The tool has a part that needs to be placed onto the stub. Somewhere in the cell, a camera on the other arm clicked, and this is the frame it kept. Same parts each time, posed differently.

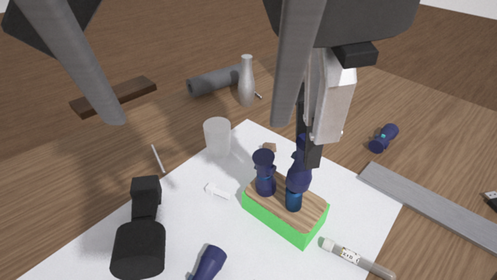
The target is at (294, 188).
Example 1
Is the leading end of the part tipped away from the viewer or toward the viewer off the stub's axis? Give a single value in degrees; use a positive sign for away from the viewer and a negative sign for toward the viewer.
-2.1
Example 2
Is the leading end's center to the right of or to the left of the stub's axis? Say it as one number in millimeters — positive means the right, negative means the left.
2.3
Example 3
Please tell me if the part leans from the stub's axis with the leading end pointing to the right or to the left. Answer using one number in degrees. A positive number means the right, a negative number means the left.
-7.9
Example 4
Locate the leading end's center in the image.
(297, 183)
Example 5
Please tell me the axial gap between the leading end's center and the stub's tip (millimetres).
7.7 mm

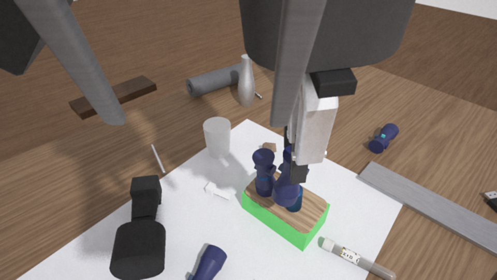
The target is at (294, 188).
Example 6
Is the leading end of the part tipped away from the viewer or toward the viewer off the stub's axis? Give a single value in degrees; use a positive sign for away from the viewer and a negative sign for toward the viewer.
-2.5
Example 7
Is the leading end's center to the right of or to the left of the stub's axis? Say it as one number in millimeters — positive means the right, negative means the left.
-8.3
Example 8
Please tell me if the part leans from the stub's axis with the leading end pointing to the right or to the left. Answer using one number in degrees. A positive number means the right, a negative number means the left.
-9.8
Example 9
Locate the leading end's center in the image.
(284, 196)
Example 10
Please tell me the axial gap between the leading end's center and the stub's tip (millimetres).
10.1 mm

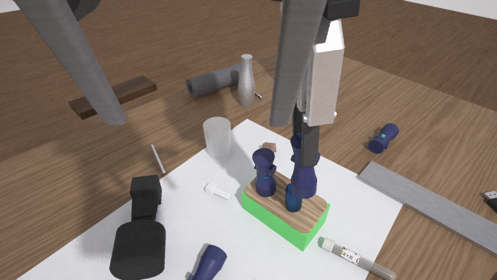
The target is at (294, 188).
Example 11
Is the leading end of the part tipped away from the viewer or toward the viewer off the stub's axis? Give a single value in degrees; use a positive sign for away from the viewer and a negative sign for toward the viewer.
-8.9
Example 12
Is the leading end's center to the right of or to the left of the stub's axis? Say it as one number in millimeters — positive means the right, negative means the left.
8.0
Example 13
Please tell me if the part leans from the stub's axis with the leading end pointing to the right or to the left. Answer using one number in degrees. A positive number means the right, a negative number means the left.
2.8
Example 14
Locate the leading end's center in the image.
(303, 189)
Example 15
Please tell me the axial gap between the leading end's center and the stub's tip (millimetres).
11.8 mm

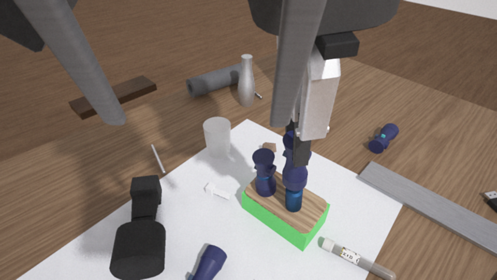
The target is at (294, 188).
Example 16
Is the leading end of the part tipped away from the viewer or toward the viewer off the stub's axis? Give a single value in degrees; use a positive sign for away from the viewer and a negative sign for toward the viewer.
0.0
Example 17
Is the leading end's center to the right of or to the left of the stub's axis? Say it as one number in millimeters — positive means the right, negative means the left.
0.0
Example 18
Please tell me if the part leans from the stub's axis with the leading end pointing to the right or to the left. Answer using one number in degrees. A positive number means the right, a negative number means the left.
0.0
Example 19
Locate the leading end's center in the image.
(294, 180)
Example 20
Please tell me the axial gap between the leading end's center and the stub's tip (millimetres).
12.0 mm
